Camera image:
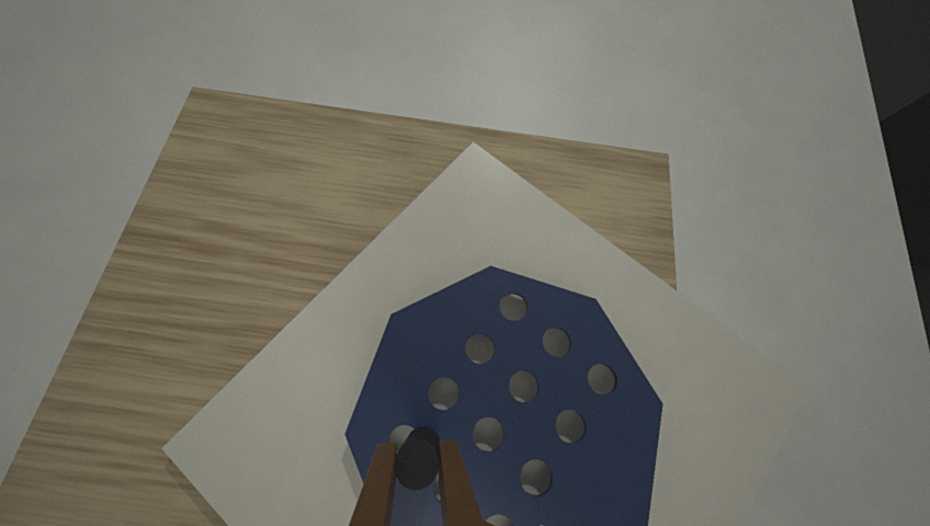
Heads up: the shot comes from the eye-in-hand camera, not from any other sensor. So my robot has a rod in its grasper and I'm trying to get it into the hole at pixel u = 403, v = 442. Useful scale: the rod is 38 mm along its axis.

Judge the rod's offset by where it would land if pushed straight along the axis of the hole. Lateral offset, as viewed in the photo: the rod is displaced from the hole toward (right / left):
Right

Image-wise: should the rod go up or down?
Down

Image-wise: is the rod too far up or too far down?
Too far up

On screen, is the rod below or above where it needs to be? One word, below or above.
above
